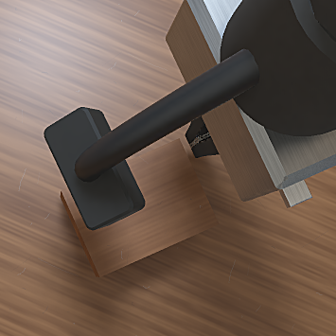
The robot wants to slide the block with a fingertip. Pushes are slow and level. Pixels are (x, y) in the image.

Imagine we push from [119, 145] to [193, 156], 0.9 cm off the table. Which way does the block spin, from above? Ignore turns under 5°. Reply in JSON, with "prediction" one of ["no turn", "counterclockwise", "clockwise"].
{"prediction": "clockwise"}
